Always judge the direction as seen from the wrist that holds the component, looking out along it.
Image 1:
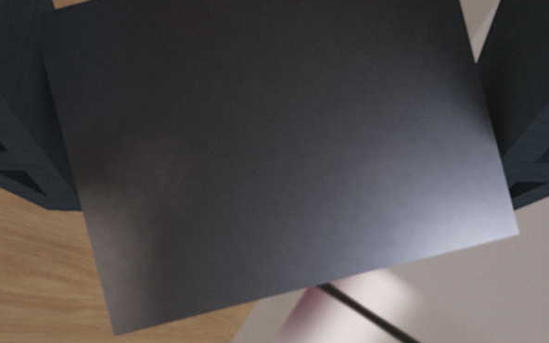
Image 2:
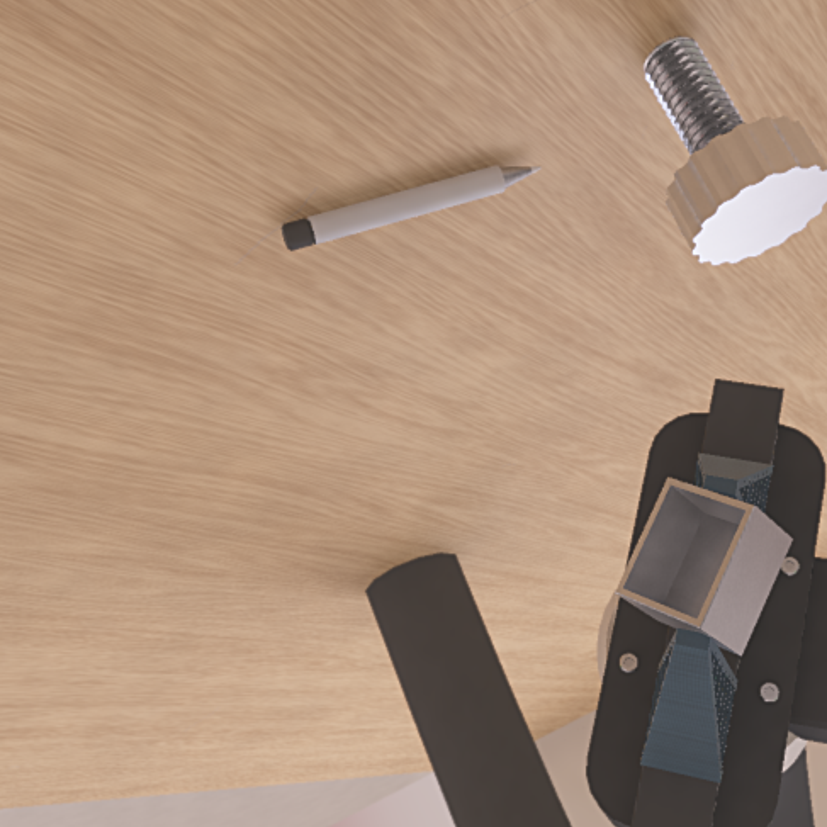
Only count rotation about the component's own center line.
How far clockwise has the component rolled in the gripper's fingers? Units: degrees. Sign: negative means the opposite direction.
-16
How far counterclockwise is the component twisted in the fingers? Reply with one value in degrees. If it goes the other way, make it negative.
16
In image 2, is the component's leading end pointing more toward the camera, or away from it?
Toward
